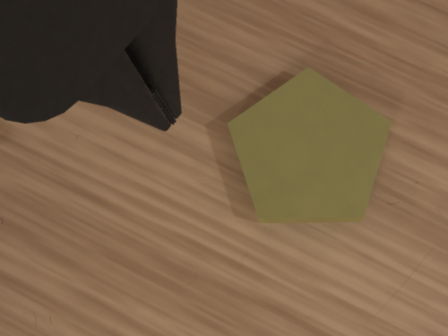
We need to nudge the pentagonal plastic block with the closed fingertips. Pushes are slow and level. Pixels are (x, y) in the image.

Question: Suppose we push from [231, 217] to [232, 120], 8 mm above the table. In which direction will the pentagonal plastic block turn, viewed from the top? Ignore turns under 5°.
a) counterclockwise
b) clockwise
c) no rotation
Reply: b
